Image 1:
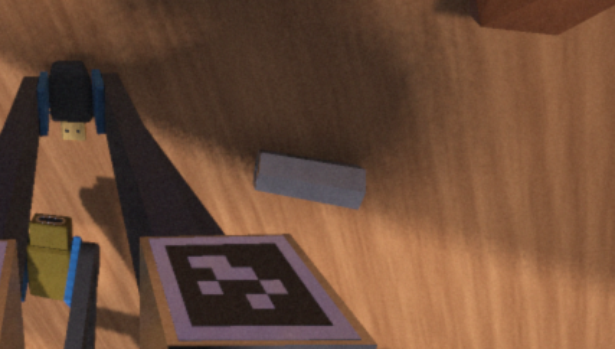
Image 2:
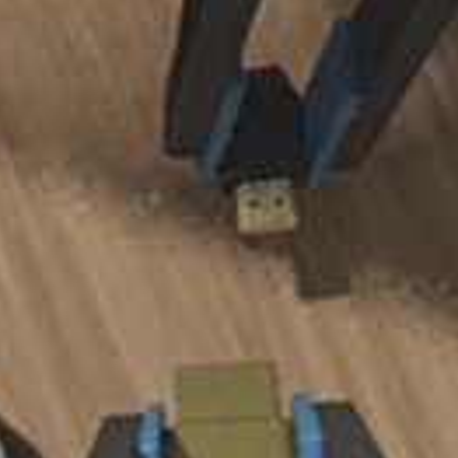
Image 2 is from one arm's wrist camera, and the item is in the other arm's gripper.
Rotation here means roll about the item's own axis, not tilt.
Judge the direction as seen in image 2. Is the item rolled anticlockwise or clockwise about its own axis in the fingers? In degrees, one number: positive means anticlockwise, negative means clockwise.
17
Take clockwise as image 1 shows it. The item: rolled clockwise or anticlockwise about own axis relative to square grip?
Clockwise
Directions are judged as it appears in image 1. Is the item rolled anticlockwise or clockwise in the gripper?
Clockwise
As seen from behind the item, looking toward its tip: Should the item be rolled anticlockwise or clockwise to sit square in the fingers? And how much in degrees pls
Anticlockwise, 17°
